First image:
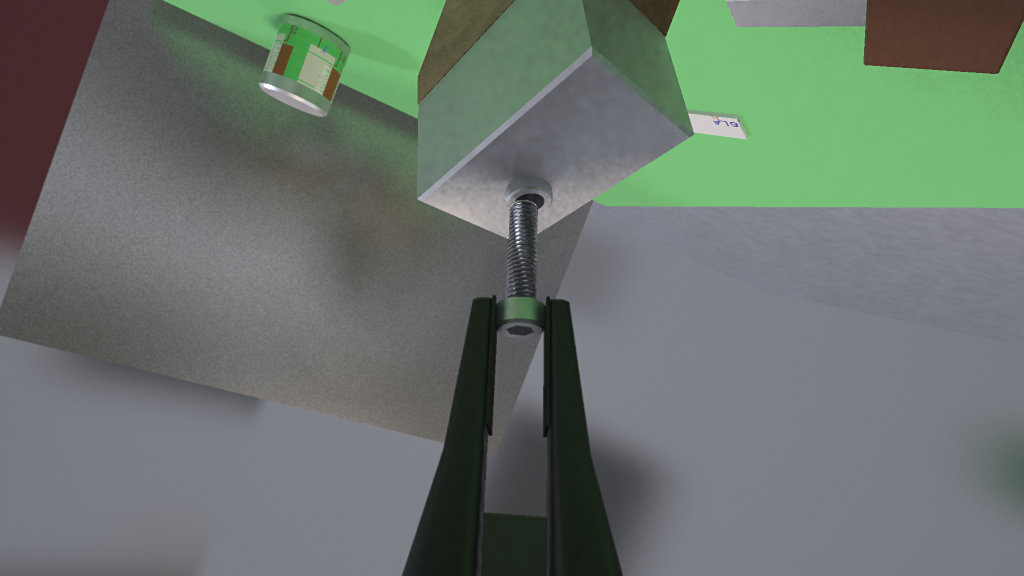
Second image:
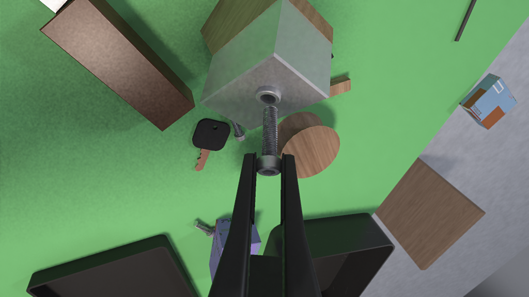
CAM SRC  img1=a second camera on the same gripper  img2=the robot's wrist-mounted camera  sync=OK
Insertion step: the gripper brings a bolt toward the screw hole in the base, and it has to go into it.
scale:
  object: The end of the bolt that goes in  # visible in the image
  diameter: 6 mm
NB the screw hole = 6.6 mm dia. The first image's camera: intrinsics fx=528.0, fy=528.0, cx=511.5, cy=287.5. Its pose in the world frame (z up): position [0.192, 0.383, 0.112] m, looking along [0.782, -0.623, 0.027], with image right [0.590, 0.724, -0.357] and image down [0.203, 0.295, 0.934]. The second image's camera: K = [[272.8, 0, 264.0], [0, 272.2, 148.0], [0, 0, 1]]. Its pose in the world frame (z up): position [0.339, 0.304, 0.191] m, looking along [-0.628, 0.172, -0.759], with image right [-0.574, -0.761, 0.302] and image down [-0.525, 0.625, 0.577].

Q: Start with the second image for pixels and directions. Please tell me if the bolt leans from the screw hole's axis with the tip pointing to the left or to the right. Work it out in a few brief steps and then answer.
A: Tip at [270, 109]
20 mm back along its center line: [269, 153]
If it were straight, that would be at [263, 153]
The difference has a component of 5.4 px to the right
At about 2.64 px/mm, that's 5.4 / 2.64 = 2.0 mm
Its back end leans asin(2.0 / 20) = 6° that way, so its tip points to the left
So: Left
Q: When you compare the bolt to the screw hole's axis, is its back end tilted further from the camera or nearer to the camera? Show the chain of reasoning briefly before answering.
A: If it were straight, the bolt would be seen about 58° from end-on
It's seen about 56° from end-on
Its back end leans 58 - 56 = 2° nearer to the camera, so its tip points further from the camera
So: Nearer
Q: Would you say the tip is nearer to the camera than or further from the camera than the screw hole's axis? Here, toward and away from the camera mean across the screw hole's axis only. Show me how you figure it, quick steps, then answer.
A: The second image: tip at [270, 109], screw hole at [267, 99]
The first image: tip at [523, 207], screw hole at [529, 202]
Let g be the gap along the axis, d the offset away from the second image's camera, and s the offset to the right in the second image
s ≈ 1.7 mm
In the second image it looks 4.0 mm out along the axis: 0.82 g + 0.57 d - 0.01 s = 4.0
In the first image it looks 0.8 mm out along the axis: 0.81 g - 0.58 d - 0.09 s = 0.8
Solving: g = 3.1 mm, d = 2.6 mm
So: Further
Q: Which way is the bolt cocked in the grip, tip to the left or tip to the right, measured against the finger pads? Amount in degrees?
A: 0°
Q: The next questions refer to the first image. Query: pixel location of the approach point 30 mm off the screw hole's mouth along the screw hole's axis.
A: [543, 331]
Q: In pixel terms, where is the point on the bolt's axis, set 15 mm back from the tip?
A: [522, 271]
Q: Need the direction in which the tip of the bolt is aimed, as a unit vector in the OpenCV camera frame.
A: [0.03, -0.90, 0.44]
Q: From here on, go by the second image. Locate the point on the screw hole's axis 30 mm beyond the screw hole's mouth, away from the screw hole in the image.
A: [256, 167]
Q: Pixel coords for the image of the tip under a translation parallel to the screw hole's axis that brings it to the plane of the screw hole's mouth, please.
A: [271, 103]
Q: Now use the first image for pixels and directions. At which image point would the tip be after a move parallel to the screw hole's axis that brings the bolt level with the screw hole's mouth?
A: [522, 195]
